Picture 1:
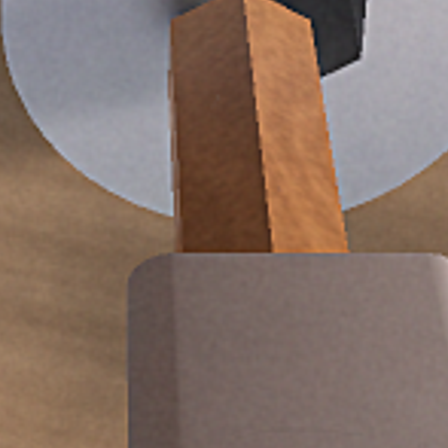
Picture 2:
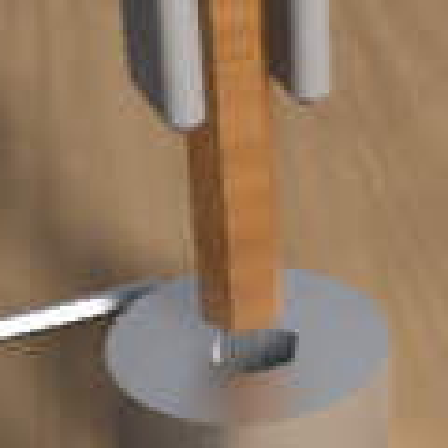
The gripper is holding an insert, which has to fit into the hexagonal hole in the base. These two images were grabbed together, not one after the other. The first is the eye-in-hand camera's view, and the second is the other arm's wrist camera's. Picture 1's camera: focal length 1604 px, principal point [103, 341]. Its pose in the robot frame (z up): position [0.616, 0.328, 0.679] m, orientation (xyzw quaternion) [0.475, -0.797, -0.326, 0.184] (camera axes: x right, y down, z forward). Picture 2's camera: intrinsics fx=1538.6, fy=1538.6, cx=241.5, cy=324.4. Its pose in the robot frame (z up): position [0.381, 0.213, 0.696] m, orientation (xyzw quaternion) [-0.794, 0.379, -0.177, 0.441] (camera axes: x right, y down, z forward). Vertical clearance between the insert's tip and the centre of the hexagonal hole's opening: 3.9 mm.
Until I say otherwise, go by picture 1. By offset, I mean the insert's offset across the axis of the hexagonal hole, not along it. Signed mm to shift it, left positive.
-5.0 mm
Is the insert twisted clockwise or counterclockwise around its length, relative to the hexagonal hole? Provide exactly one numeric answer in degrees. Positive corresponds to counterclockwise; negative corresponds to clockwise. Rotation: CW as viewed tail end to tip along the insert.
-2
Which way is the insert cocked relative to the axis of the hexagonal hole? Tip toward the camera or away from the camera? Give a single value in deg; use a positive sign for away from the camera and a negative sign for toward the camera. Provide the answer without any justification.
-1
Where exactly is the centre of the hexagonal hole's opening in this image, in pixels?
[290, 24]
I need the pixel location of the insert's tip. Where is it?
[237, 50]
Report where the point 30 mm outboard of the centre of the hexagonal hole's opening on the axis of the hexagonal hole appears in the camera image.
[316, 235]
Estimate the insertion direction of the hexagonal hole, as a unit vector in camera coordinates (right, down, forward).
[0.02, -0.69, 0.72]
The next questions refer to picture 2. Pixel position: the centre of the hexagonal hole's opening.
[255, 347]
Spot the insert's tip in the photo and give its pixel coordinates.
[241, 313]
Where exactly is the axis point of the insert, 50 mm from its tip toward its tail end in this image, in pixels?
[222, 33]
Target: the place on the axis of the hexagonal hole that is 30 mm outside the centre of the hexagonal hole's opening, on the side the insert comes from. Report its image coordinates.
[245, 187]
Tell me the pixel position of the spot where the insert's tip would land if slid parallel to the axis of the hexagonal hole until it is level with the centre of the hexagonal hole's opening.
[242, 332]
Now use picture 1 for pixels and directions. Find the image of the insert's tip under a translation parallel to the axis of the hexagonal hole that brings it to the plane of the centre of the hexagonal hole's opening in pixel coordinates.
[235, 26]
